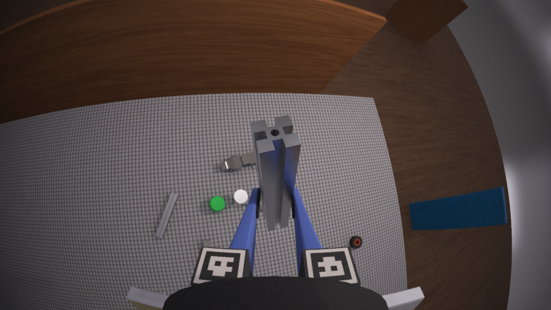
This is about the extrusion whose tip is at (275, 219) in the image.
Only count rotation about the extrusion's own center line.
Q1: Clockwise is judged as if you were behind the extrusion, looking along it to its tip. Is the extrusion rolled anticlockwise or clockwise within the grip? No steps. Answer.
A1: anticlockwise
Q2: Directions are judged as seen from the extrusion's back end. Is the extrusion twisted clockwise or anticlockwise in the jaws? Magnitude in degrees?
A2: anticlockwise, 15 deg
